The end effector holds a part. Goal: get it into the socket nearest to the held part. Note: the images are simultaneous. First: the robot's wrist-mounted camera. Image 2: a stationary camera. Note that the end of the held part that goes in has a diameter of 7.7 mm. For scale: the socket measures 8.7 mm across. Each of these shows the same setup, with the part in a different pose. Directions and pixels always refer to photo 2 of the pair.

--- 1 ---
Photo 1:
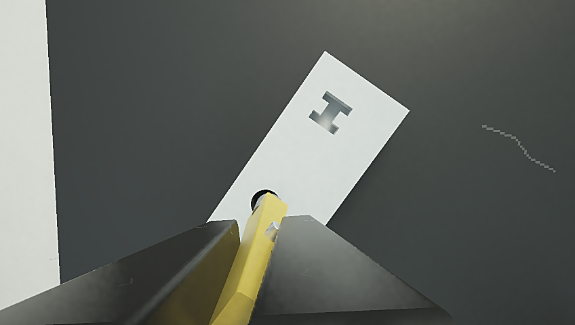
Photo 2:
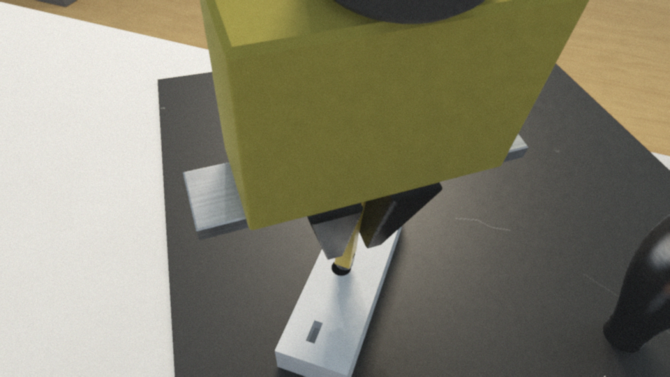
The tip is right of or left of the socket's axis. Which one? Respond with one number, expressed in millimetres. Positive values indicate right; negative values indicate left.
+1

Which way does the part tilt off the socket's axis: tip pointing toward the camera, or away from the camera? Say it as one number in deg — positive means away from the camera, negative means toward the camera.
+8.0

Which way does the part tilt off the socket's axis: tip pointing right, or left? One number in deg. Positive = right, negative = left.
-3.6

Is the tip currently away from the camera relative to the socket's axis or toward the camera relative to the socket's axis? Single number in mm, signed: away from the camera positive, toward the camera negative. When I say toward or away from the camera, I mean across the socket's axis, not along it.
+1

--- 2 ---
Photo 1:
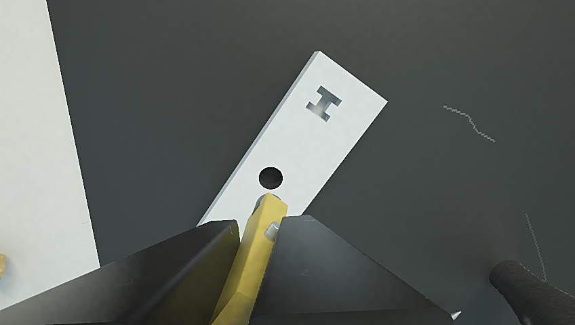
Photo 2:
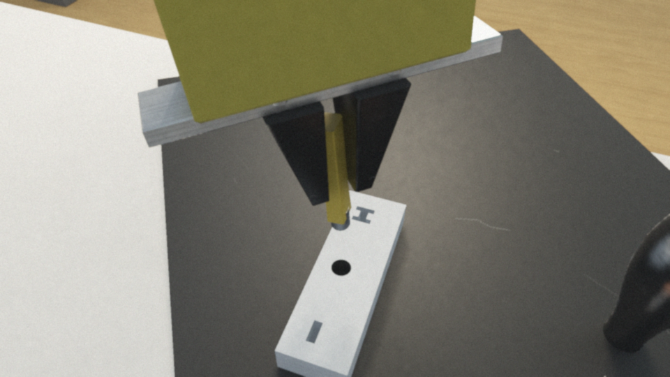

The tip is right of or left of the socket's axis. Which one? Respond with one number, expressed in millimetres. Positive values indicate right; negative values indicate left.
-1

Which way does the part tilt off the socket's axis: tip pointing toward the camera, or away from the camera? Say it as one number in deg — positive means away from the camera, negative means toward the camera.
-2.9

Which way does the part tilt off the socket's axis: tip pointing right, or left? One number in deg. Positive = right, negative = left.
+5.7

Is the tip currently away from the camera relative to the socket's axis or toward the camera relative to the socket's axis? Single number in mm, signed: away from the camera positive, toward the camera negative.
+2

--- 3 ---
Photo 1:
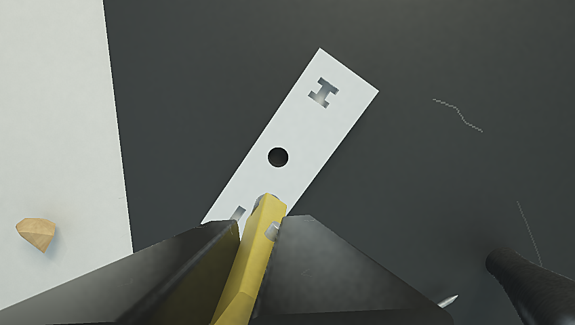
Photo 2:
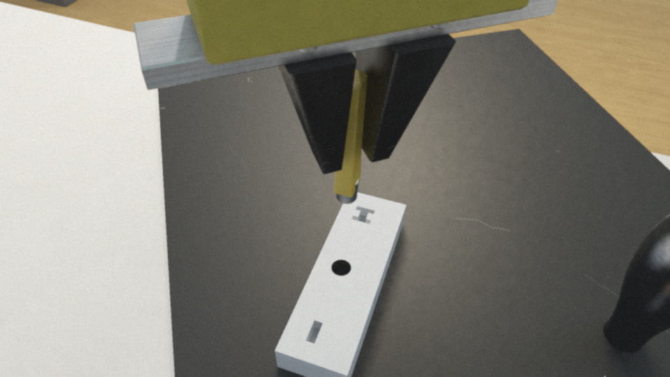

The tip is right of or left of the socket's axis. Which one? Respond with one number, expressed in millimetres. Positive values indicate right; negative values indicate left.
+1

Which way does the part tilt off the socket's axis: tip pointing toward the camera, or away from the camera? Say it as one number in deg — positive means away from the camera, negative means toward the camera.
-0.3

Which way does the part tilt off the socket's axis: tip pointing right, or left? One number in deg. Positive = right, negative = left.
-0.7

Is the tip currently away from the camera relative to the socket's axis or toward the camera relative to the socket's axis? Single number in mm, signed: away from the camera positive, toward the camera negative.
-3

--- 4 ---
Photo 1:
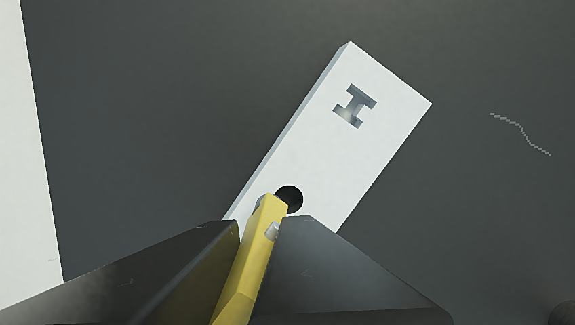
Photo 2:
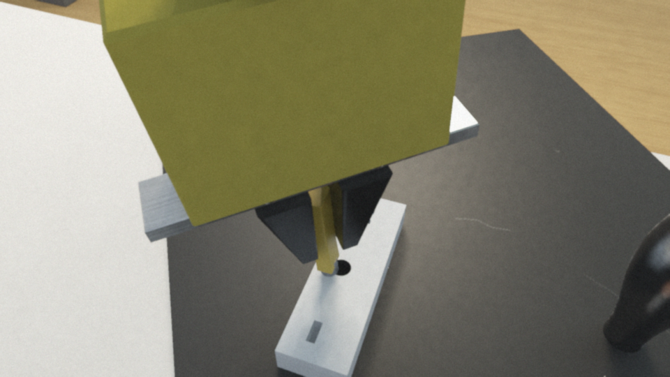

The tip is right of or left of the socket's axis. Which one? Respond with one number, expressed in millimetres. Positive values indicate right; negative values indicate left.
-5

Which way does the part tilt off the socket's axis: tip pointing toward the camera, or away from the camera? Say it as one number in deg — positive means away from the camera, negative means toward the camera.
+3.0

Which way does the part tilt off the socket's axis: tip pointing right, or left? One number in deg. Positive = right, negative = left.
+5.2

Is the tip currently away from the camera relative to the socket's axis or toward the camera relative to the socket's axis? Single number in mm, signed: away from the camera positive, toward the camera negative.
-2
